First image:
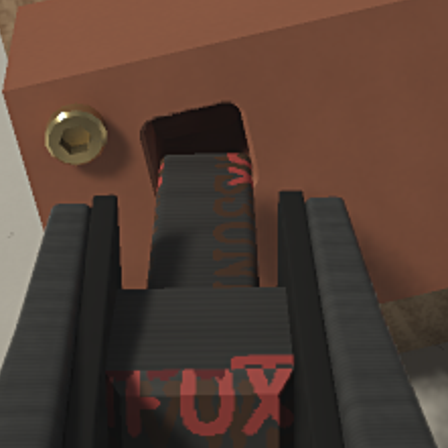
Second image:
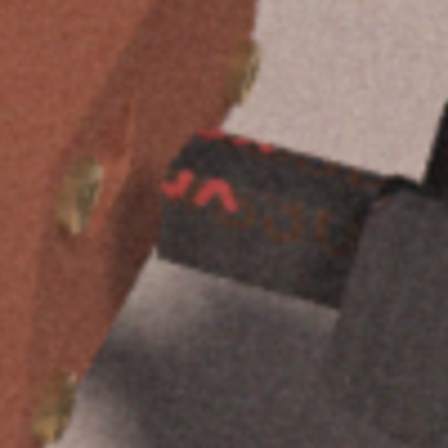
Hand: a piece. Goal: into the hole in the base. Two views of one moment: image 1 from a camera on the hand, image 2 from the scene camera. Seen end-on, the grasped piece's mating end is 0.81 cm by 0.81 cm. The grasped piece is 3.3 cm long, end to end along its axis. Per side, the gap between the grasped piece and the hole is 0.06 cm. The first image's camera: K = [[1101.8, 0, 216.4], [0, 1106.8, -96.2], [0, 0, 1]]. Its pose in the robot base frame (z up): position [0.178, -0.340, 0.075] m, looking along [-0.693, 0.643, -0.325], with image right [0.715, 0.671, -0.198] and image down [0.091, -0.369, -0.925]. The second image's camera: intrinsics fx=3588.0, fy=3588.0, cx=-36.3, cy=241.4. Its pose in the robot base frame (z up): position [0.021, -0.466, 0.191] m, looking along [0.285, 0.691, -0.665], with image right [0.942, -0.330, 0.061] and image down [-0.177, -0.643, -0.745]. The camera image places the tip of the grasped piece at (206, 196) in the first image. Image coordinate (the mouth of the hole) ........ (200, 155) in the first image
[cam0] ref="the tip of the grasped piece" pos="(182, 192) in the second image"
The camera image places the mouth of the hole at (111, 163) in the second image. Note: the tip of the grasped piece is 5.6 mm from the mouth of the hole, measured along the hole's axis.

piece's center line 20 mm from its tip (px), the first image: (203, 333)
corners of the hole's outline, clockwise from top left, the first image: (141, 123), (238, 101), (257, 186), (162, 208)
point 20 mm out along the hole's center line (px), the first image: (221, 293)
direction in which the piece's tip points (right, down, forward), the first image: [0.00, -0.23, 0.97]
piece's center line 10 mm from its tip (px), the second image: (309, 227)
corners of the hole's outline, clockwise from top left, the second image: (138, 78), (127, 173), (84, 247), (95, 151)
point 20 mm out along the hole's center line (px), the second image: (370, 241)
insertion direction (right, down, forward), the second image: [-0.93, -0.29, 0.24]
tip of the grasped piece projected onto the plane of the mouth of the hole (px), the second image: (110, 171)
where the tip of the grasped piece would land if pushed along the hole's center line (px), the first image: (201, 162)
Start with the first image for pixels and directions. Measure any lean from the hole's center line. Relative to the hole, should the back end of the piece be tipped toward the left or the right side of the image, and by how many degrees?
Toward the right side, 5 degrees
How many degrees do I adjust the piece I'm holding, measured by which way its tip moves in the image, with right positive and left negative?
-5°
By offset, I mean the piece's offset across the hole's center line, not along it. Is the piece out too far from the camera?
Yes
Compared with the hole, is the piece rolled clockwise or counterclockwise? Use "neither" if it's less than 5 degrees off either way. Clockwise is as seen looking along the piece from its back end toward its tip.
clockwise
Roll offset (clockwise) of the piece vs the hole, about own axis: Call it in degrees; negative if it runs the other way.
11
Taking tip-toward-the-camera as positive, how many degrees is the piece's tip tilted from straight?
-6 degrees
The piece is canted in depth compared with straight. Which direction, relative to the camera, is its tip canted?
Away from the camera
